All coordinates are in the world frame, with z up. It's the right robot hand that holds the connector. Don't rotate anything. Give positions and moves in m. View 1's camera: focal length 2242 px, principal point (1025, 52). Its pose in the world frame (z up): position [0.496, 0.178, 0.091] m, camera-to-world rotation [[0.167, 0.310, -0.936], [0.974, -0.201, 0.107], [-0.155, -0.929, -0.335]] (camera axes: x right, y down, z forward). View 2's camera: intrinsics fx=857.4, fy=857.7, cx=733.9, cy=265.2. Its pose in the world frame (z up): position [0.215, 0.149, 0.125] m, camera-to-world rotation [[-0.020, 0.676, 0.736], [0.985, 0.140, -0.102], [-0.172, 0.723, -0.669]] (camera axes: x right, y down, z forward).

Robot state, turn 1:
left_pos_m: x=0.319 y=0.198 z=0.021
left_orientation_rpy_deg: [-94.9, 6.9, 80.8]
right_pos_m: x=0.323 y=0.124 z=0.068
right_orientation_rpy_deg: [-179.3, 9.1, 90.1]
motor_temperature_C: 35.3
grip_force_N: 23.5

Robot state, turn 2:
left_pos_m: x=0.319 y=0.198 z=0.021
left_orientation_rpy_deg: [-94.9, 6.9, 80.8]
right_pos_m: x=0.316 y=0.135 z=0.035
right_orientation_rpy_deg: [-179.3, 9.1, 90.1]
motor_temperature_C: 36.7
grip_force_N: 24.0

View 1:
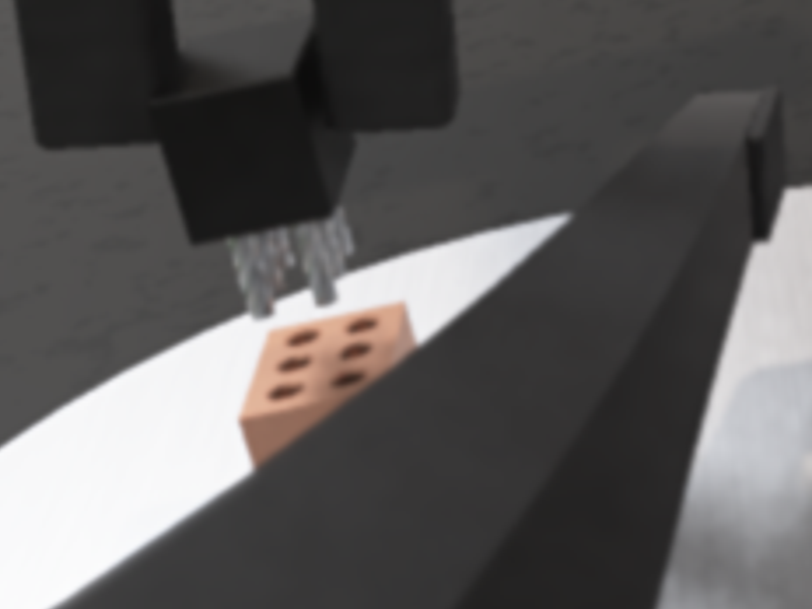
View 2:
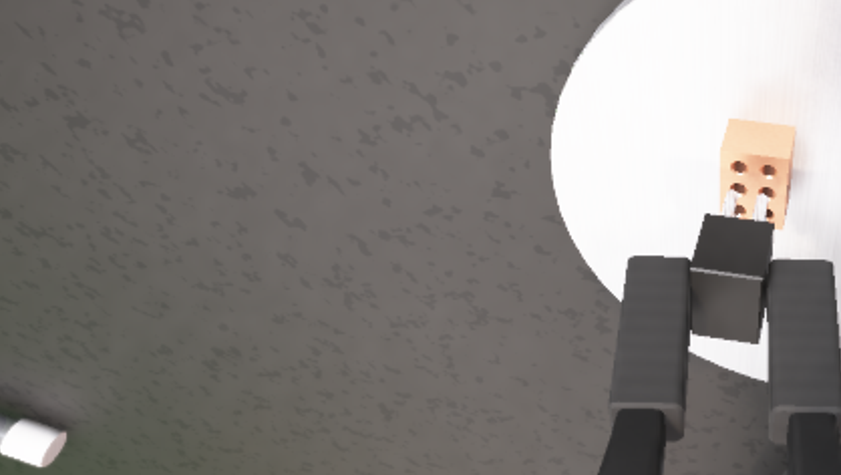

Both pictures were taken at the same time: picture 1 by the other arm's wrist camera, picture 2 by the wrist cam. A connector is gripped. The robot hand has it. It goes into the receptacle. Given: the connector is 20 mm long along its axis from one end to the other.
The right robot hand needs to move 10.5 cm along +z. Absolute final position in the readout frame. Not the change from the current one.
x=0.316 y=0.135 z=0.140

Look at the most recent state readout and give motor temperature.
36.7 C
